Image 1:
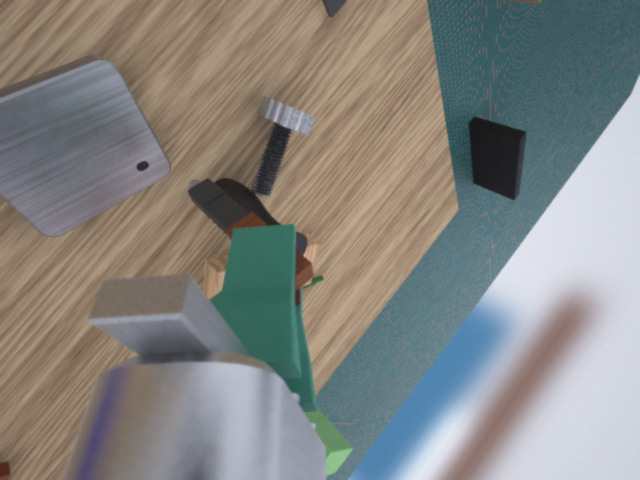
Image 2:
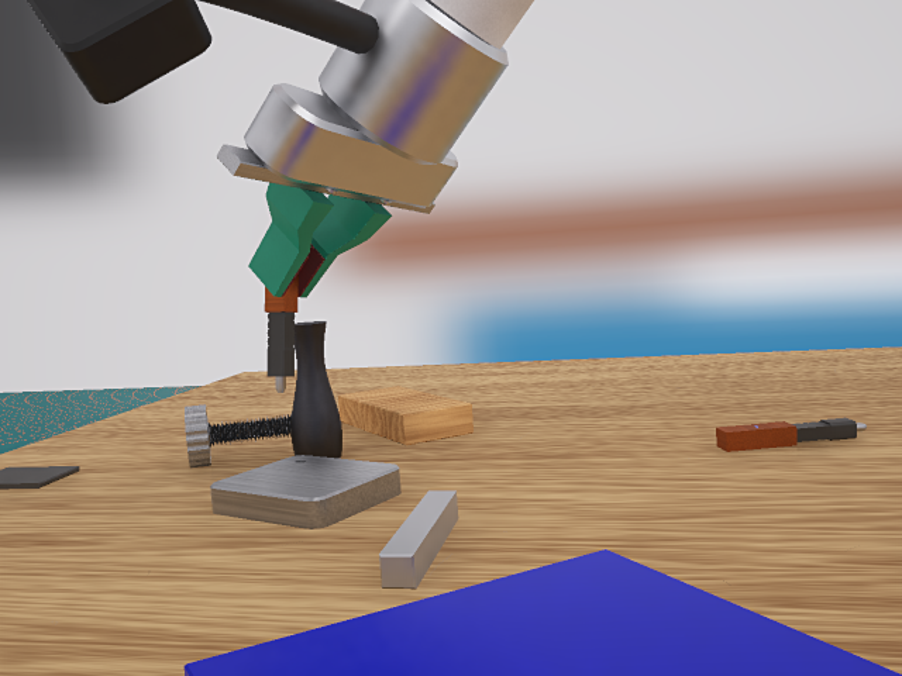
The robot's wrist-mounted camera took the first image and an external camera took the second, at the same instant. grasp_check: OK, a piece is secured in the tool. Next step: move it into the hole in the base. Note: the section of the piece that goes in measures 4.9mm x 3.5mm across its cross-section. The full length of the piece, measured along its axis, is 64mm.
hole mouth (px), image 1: (142, 166)
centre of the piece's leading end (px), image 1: (192, 182)
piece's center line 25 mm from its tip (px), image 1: (228, 215)
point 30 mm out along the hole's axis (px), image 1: (172, 193)
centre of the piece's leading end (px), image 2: (280, 392)
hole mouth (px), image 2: (300, 461)
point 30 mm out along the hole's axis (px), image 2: (294, 389)
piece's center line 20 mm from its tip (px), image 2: (281, 344)
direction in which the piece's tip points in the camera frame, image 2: [-0.01, 1.00, -0.03]
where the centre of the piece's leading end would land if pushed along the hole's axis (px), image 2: (286, 459)
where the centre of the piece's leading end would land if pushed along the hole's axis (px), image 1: (162, 158)
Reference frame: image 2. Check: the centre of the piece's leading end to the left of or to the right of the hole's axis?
left
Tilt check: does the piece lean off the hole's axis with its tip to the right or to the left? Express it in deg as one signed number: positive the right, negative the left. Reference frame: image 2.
-5.5
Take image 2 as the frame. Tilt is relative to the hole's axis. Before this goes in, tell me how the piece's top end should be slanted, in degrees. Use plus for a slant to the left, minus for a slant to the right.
+5.5°
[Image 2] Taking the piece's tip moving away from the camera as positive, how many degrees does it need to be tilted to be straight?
6.4°
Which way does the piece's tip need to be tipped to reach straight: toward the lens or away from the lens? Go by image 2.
Away from the lens, by 6.4°.
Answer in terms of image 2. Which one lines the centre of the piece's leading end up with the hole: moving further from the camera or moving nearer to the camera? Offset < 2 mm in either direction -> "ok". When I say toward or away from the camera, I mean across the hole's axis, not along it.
nearer
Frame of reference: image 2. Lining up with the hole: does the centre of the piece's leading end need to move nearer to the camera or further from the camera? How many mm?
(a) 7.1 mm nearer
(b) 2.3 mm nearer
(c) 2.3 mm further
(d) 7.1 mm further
a
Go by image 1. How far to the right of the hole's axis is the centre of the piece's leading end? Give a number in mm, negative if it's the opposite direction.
9.0
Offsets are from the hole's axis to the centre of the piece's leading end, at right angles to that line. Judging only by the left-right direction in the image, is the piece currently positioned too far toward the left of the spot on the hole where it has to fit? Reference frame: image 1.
No
